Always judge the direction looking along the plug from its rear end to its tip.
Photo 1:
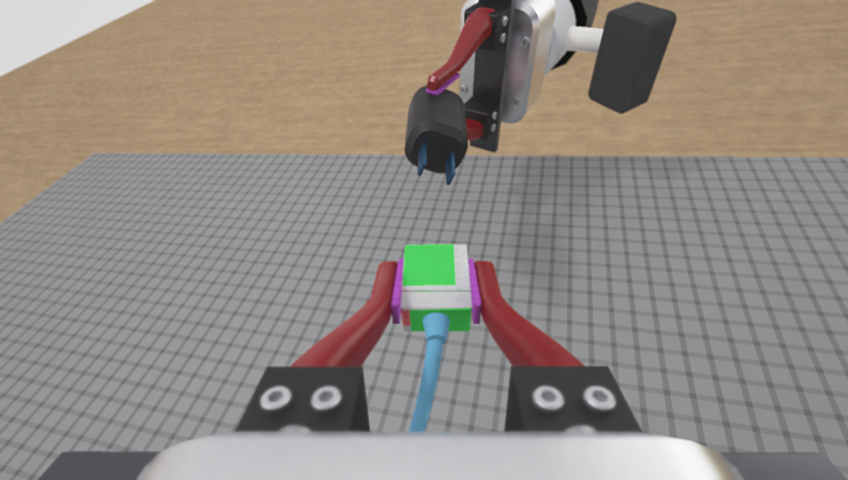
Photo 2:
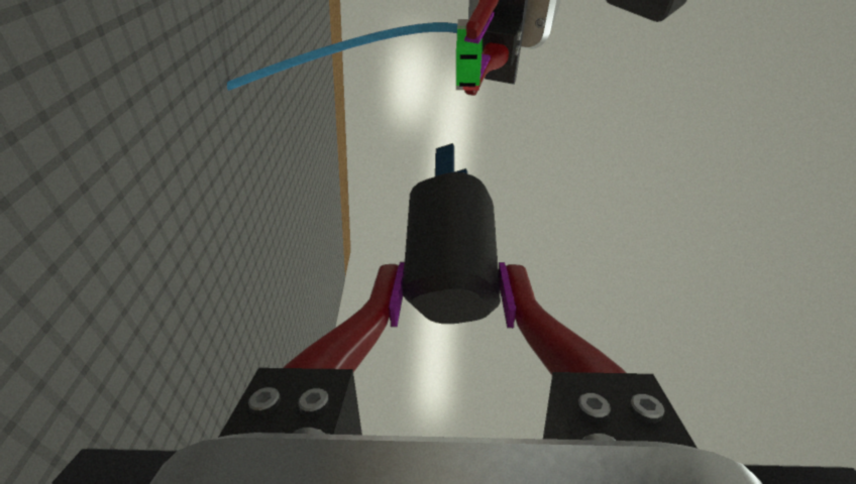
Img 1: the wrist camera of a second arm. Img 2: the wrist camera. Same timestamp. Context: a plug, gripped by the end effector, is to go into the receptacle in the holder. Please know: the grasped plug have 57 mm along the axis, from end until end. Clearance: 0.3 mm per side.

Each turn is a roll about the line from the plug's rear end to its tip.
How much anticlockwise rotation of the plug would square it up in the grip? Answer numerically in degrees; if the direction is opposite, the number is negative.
-22
